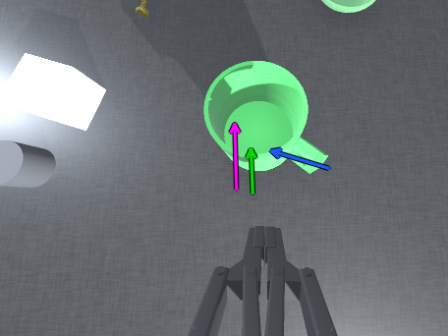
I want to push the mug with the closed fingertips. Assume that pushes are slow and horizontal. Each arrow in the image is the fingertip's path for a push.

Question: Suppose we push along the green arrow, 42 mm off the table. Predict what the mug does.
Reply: It slides, and turns clockwise by about 5° (seen from above).
